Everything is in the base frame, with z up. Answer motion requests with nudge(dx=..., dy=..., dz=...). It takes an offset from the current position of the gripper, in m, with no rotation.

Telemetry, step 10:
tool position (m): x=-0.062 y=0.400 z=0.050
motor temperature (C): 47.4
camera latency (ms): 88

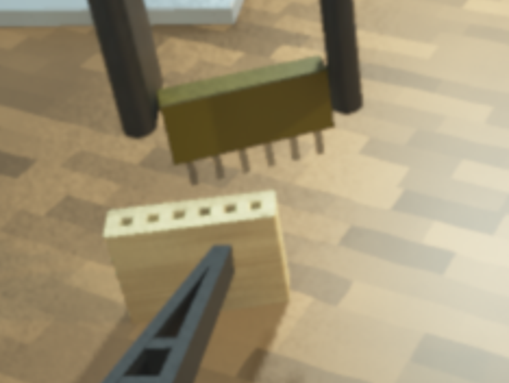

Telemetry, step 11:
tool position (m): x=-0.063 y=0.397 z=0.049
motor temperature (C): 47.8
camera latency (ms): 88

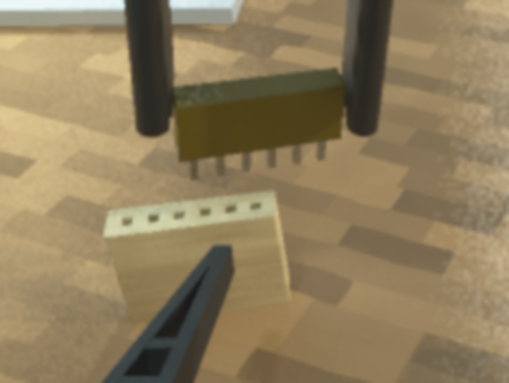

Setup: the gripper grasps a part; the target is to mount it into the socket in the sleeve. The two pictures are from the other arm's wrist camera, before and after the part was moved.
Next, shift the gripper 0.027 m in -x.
nudge(dx=-0.027, dy=0.000, dz=0.000)
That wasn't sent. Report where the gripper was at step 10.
x=-0.062 y=0.400 z=0.050
